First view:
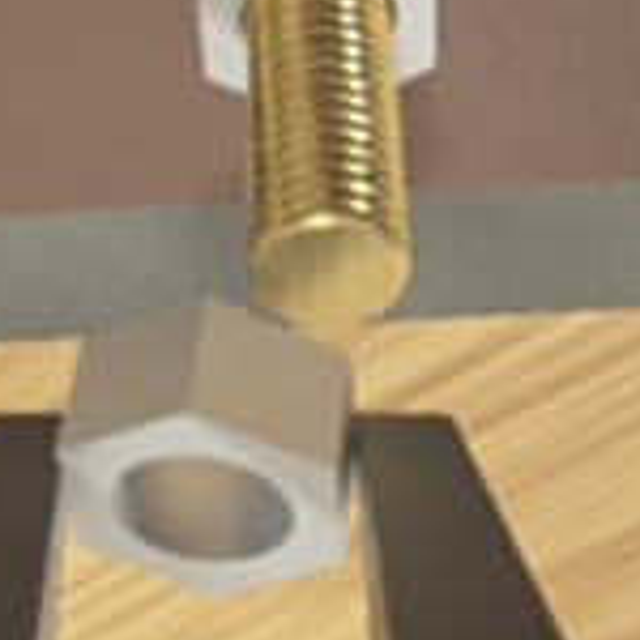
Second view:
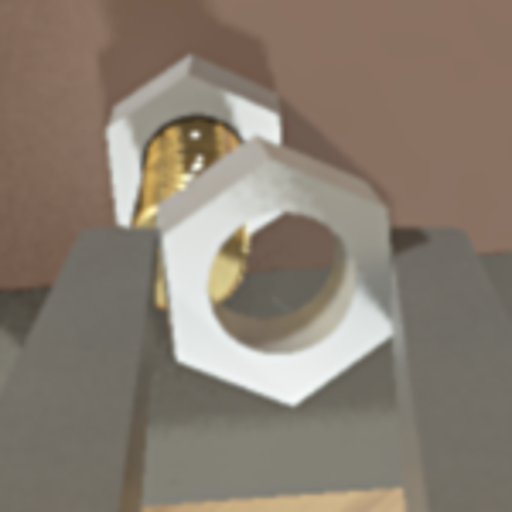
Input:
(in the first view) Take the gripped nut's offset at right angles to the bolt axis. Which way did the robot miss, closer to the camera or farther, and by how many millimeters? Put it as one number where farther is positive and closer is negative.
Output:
+3.2 mm
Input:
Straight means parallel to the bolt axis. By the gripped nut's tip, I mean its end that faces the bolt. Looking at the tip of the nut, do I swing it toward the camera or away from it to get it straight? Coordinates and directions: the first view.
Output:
Away
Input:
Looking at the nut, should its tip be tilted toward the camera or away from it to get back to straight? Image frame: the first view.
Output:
away
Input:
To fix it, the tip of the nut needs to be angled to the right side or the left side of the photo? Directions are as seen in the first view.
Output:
It needs to be angled to the left side.
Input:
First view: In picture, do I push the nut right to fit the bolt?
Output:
Yes
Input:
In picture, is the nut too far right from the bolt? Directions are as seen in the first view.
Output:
No
